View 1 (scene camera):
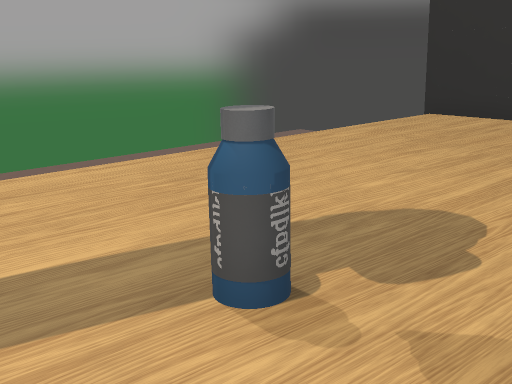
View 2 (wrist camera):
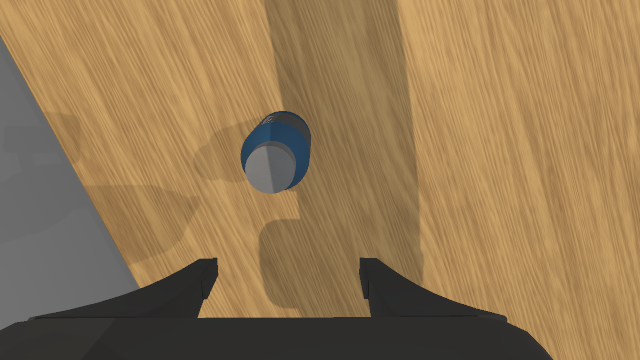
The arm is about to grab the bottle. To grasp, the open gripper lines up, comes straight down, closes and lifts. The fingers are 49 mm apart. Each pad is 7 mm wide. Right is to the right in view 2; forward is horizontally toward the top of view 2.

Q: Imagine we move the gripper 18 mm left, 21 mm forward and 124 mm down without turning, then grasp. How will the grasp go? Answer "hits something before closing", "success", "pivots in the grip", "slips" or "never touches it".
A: slips

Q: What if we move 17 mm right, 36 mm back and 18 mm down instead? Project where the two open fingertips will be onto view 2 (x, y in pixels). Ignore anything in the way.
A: [275, 326] and [394, 326]

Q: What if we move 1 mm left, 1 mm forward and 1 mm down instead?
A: [216, 263] and [357, 262]

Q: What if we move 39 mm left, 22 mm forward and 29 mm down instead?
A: [131, 183] and [255, 183]

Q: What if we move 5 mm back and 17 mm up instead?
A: [206, 305] and [364, 304]

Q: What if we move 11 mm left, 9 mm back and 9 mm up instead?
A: [181, 302] and [328, 302]

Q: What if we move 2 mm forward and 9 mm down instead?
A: [222, 249] and [357, 248]

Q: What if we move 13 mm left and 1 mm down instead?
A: [181, 264] and [321, 264]

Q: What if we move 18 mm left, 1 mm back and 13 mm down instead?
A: [177, 253] and [308, 253]
